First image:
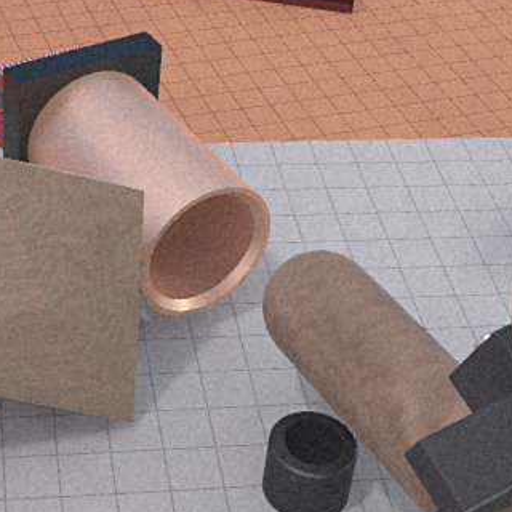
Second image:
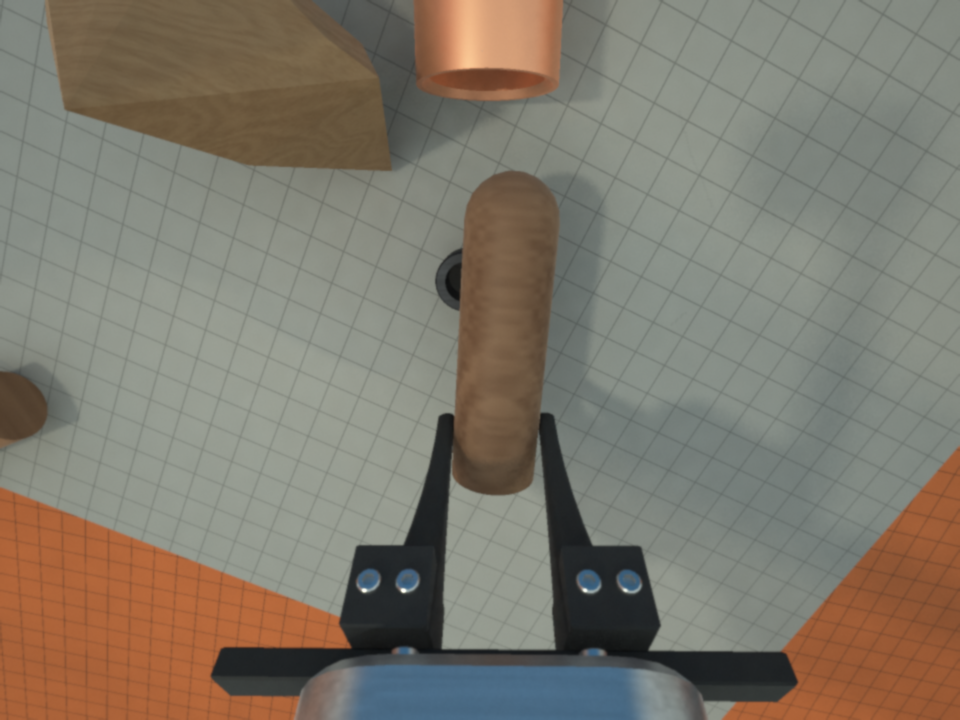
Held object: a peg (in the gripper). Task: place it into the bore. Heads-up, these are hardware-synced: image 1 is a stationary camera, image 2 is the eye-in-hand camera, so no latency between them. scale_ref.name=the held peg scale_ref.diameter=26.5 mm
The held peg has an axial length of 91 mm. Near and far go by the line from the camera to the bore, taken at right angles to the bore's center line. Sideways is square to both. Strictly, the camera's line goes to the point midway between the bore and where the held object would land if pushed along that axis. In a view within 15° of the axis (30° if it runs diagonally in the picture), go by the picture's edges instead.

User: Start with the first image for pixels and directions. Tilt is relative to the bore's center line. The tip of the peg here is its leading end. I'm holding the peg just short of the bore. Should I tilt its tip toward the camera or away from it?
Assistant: Toward the camera.
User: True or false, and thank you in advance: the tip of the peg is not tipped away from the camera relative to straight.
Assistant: False
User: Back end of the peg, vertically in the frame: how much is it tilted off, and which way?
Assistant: 2°, down
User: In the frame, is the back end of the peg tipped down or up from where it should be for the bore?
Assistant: down
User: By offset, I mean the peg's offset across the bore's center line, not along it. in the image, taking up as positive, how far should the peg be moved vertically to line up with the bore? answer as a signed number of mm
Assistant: -10.0 mm
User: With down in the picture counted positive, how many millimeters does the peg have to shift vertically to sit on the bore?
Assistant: 10.0 mm
